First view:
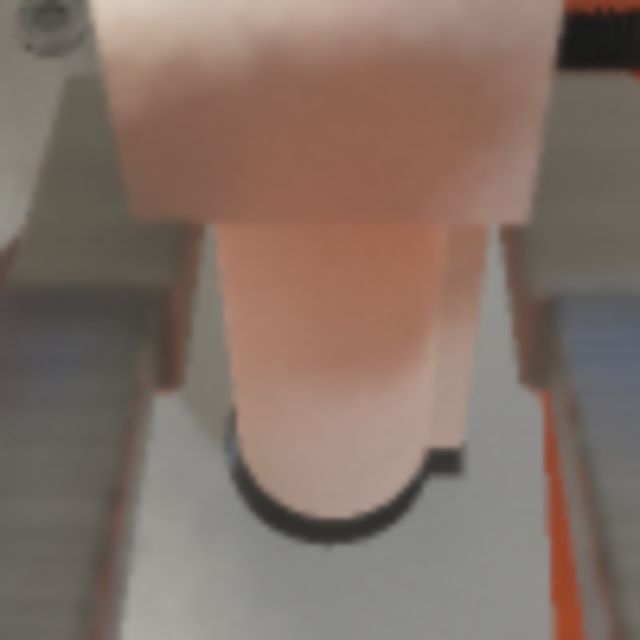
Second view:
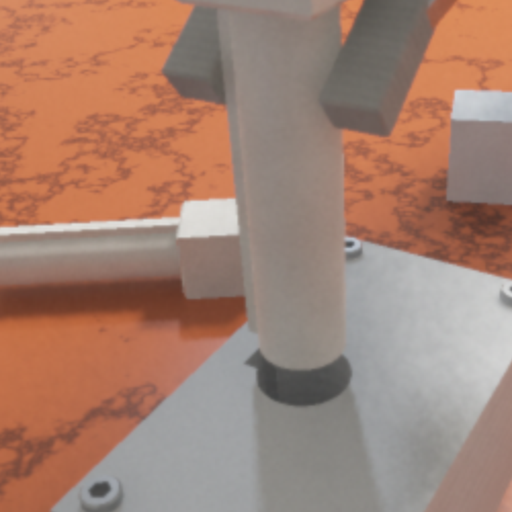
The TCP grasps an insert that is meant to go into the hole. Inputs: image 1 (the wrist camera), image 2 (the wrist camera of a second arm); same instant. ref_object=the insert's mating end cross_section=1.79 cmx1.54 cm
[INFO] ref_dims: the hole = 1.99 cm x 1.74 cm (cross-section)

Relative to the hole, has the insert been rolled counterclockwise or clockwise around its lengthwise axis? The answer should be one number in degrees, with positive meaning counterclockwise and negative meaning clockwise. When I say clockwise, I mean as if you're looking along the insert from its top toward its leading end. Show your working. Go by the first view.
Across its leading end, its midline runs from (222, 422) to (445, 423)
Matched to the hole, that would run from (222, 422) to (445, 423)
So it's rolled about 0°
Answer: 0

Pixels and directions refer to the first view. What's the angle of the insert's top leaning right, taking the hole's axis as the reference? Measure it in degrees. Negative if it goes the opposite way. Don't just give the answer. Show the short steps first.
Leading end at (333, 422)
50 mm back along its center line: (331, 139)
If it were straight, that would be at (332, 138)
The difference has a component of 1.3 px left
At about 16.24 px/mm, that's 1.3 / 16.24 = 0.1 mm
Its top leans asin(0.1 / 50) = 0° that way
Answer: 0

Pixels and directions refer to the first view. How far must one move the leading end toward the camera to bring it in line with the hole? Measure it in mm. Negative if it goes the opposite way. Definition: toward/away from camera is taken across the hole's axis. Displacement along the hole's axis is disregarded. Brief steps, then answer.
The first view: leading end at (333, 422), hole at (329, 441)
The second view: leading end at (302, 341), hole at (303, 372)
Let g be the gap along the axis, d the offset away from the first view's camera, and s the offset to the right in the first view
s ≈ 0.3 mm
In the first view it looks 1.4 mm out along the axis: 0.33 g + 0.94 d = 1.4
In the second view it looks 5.5 mm out along the axis: 0.76 g - 0.55 d + 0.35 s = 5.5
Solving: g = 6.5 mm, d = -0.8 mm
Answer: -0.8
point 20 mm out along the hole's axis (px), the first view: (329, 350)
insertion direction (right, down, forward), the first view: [0.00, 0.56, 0.83]
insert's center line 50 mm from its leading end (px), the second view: (288, 66)
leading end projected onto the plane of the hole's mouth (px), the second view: (304, 369)
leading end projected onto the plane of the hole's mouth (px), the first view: (334, 450)
